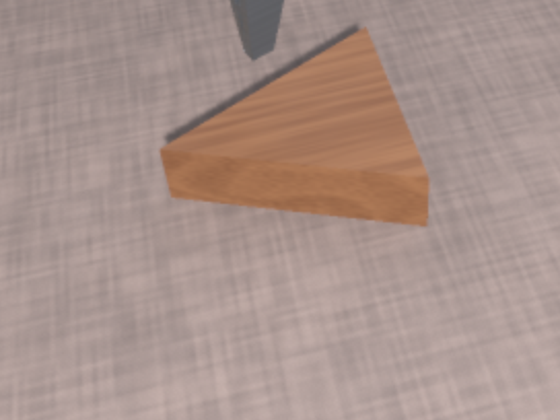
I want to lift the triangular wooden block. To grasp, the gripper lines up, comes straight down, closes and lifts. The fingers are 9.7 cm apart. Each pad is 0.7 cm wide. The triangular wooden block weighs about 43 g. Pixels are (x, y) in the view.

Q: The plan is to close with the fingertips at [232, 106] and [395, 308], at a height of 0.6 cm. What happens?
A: It's held firmly, and lifts cleanly.
